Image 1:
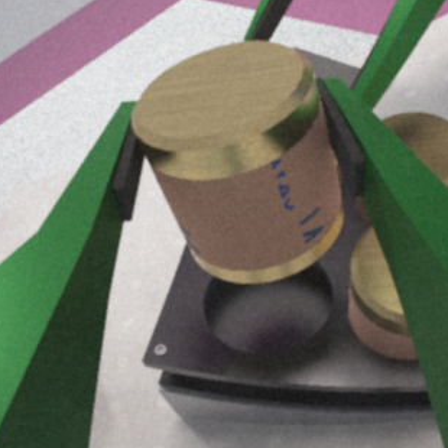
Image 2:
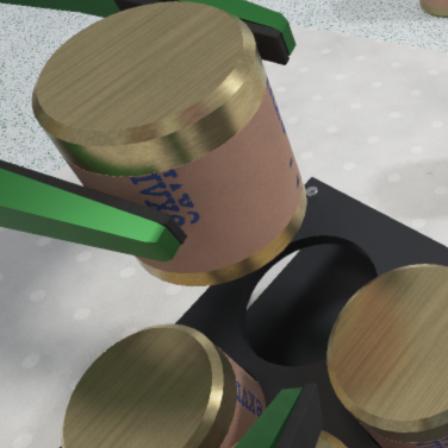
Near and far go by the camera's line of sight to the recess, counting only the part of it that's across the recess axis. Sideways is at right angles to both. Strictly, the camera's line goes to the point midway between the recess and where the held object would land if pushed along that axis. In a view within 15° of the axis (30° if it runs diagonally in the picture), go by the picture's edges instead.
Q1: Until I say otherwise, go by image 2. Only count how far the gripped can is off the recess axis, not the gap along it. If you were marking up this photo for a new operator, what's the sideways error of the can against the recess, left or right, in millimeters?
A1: Left, 4.9 mm
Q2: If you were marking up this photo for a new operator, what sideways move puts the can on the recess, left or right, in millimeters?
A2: Right, 4.9 mm
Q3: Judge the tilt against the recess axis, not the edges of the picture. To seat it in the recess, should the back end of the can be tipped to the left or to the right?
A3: left
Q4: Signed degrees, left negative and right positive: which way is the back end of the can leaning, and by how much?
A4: +8°
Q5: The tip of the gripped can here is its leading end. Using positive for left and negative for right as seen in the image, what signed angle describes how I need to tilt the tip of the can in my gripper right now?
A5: -8°
